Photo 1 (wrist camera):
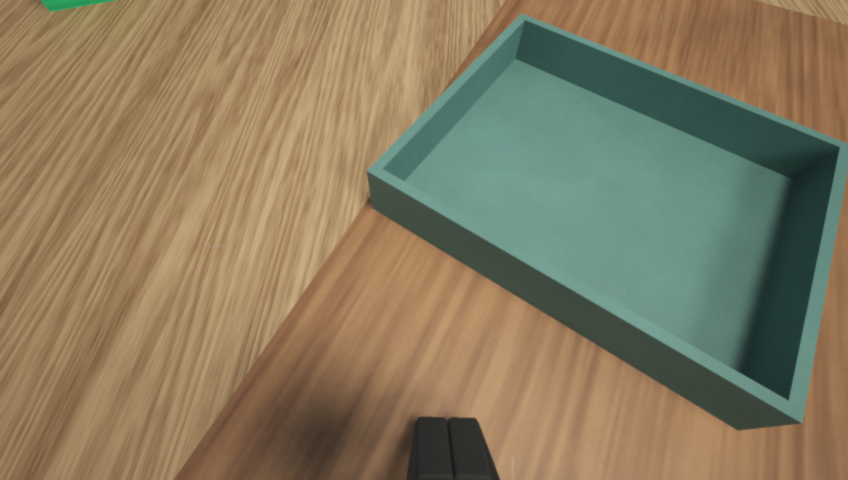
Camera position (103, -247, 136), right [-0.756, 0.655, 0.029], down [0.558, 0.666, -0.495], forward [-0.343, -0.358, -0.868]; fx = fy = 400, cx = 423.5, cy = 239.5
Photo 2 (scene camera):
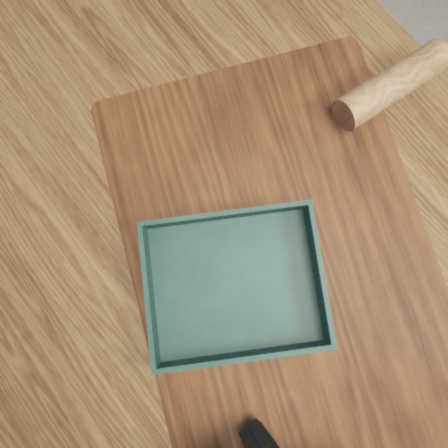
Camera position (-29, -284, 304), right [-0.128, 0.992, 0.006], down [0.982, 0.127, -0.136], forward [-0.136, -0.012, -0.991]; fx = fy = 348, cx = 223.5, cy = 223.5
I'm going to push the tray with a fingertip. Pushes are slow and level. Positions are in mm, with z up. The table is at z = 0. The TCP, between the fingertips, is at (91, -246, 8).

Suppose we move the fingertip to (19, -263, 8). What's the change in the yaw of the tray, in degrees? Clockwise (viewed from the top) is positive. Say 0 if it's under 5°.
0

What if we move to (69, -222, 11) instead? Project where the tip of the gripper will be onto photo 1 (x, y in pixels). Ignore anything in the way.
(562, 454)

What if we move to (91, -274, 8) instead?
(384, 361)
